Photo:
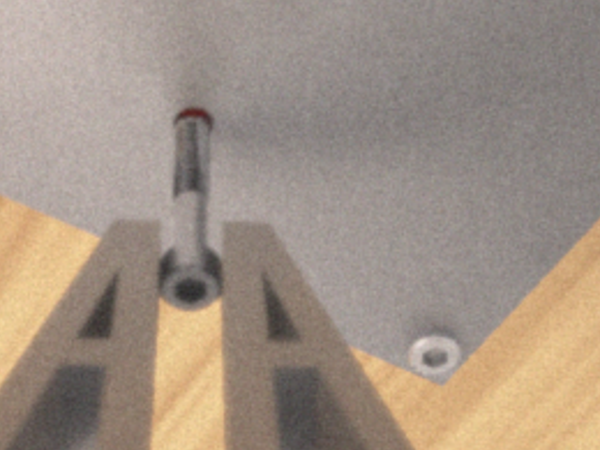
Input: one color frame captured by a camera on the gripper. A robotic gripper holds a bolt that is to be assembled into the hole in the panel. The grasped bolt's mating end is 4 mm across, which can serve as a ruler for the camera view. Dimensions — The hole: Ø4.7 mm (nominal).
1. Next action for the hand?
It's lined up and straight, so push it straight in.
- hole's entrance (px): [193, 123]
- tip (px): [192, 130]
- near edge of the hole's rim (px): [193, 106]
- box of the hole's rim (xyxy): [173, 107, 213, 139]
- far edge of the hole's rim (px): [193, 139]
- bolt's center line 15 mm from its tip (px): [191, 220]
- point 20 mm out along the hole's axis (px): [191, 244]
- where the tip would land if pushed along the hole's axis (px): [192, 123]
